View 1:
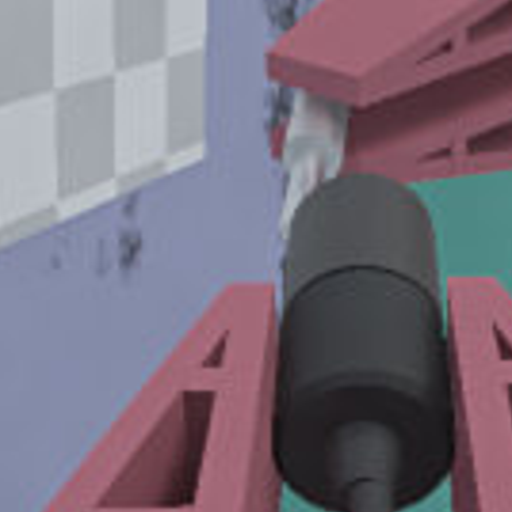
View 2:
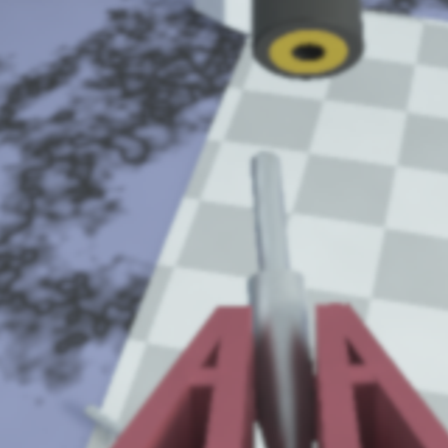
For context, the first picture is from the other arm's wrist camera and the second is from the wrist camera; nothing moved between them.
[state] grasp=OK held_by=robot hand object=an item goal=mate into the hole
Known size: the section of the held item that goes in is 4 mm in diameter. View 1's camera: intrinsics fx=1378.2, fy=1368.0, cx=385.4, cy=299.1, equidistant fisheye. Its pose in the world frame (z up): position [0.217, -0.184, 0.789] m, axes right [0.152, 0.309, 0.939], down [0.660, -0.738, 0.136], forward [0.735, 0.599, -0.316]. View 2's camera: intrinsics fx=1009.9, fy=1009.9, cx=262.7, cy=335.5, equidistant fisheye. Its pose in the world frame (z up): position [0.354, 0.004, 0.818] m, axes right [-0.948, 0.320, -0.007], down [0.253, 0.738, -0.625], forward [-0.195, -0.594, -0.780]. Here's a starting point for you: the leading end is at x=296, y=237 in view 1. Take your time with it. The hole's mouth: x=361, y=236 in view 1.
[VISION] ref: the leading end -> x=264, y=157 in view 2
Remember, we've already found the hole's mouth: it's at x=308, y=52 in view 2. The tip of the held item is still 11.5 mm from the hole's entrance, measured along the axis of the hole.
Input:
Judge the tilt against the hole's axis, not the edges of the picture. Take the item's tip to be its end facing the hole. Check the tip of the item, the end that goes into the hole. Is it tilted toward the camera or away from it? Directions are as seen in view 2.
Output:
Away from it
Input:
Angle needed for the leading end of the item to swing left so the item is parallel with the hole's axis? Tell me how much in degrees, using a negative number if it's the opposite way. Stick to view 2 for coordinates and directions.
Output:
-4
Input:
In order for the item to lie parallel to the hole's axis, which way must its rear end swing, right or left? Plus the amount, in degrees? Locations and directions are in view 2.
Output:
left, 4°
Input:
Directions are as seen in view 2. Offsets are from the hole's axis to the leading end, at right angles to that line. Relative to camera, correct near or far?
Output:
Near
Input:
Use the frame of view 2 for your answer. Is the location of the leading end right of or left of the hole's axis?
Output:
left
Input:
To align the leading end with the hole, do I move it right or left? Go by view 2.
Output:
right
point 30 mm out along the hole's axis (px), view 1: x=360, y=119
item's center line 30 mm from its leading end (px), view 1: x=320, y=114
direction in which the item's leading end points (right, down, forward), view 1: [-0.05, 0.57, -0.82]
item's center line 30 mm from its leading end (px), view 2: x=283, y=373
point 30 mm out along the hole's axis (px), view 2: x=315, y=267
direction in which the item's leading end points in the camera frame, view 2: [-0.07, -0.93, 0.37]
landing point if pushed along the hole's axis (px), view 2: x=264, y=82
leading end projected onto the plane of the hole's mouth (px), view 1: x=291, y=289
